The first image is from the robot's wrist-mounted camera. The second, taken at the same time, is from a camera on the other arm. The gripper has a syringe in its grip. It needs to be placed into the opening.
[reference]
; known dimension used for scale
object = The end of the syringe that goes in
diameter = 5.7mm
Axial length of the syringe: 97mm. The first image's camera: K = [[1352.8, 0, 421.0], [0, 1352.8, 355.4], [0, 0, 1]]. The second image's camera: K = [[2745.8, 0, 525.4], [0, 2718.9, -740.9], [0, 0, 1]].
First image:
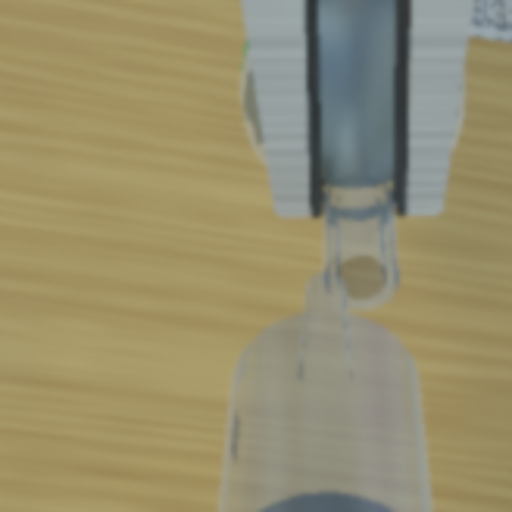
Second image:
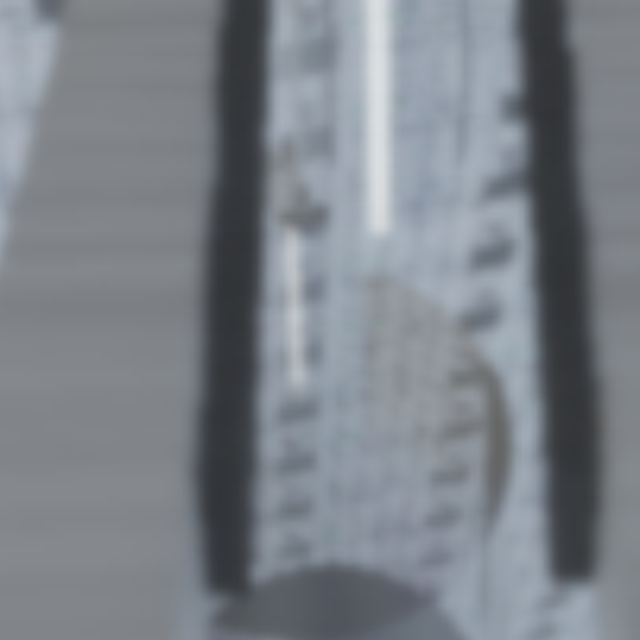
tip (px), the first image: (325,288)
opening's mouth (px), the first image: (361,278)
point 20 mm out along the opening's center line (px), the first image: (366,372)
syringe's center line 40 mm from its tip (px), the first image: (326,509)
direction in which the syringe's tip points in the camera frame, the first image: [-0.06, -0.55, 0.83]
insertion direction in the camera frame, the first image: [-0.06, -0.55, 0.83]
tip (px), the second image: (300,183)
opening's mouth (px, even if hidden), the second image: (397,141)
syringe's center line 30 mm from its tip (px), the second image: (316,543)
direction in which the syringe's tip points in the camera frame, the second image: [0.02, -0.81, -0.59]
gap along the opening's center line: 2.6 mm
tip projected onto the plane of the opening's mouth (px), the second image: (298,147)
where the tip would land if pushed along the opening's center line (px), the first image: (325,277)
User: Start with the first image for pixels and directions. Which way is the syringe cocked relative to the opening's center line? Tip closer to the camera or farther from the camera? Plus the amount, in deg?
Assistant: 0°
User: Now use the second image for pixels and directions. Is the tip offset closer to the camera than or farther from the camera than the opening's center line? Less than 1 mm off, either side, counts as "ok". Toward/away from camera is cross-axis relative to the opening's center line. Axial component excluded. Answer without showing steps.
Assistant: ok
